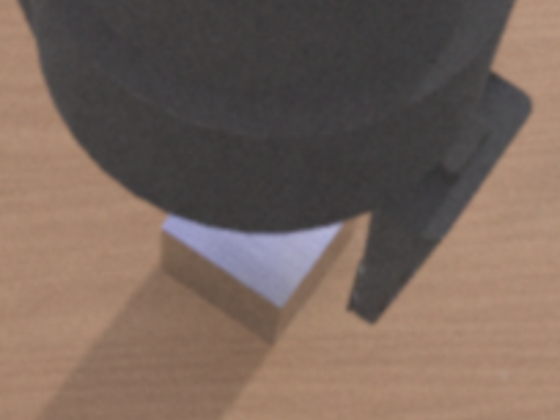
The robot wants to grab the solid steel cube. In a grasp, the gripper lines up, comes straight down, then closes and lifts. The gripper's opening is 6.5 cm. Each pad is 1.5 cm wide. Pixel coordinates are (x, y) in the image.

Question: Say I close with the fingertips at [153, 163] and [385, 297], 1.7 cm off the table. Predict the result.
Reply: It's held firmly, and lifts cleanly.
